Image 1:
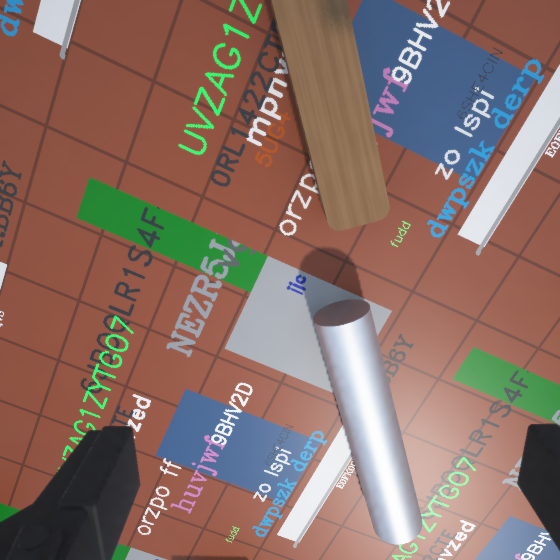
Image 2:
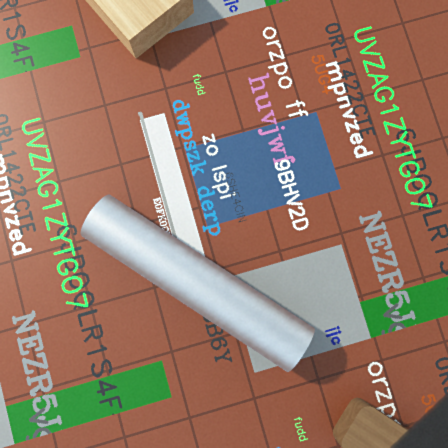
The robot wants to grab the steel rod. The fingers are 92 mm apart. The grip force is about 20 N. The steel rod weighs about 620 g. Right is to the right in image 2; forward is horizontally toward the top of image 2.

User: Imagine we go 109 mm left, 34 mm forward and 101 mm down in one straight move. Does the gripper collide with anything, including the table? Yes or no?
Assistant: No
